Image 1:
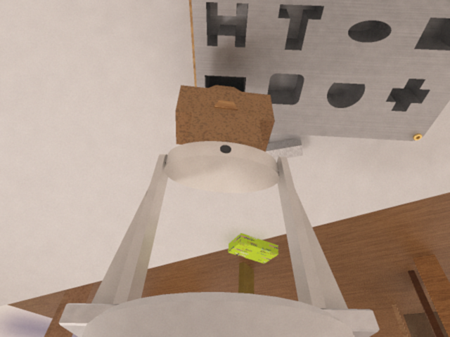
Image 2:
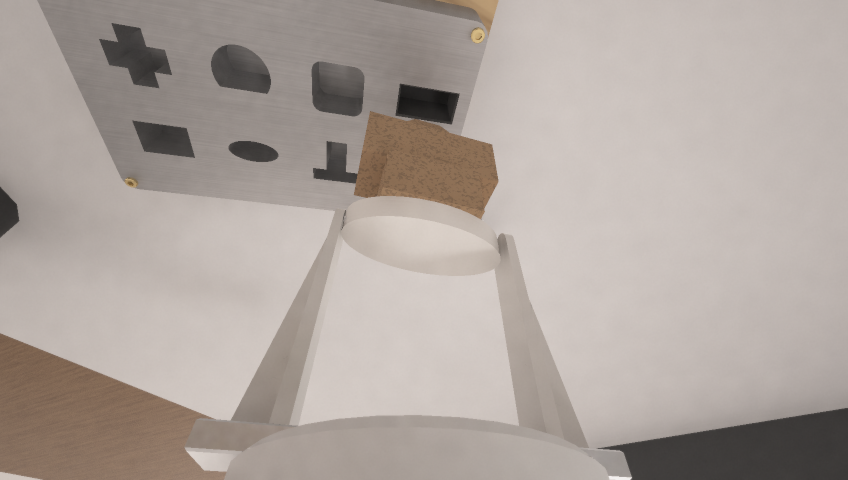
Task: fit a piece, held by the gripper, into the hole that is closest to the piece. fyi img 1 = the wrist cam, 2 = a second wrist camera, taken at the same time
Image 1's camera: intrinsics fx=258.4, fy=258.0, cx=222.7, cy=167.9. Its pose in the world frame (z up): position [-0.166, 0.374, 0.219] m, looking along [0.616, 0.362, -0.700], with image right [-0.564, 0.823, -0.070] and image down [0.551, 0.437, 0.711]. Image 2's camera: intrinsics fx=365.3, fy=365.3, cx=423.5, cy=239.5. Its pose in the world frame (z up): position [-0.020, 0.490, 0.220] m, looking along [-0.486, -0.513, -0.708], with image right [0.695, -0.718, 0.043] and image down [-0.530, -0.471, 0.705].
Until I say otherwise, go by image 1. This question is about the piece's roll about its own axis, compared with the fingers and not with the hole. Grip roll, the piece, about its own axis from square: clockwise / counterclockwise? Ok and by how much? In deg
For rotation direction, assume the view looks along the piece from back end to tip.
Clockwise, 5°

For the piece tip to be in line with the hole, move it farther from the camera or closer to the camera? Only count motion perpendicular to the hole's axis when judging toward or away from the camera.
Farther

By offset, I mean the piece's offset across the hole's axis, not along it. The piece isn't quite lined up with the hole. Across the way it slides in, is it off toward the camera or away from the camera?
toward

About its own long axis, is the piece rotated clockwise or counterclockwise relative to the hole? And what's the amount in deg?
Clockwise, 5°

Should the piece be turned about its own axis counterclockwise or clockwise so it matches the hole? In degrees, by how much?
Counterclockwise, 5°

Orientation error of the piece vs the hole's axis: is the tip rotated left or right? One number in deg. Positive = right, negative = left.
-3

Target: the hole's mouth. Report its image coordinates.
[225, 86]

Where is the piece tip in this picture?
[224, 90]

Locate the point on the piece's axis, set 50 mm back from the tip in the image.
[223, 130]

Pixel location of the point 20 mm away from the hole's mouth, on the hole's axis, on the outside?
[223, 100]

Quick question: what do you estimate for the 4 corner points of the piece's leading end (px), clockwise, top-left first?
[215, 85], [233, 87], [232, 94], [215, 92]

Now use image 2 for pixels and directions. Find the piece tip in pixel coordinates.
[426, 127]

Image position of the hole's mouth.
[427, 104]

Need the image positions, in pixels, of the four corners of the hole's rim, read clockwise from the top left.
[401, 85], [457, 95], [450, 122], [397, 114]

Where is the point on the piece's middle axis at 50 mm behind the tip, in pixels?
[424, 184]

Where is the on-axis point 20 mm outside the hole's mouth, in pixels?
[428, 122]

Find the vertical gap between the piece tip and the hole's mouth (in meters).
0.0150 m

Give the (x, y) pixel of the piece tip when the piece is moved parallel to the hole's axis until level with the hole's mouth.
[424, 114]

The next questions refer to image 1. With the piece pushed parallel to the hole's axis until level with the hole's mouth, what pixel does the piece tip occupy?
[225, 80]
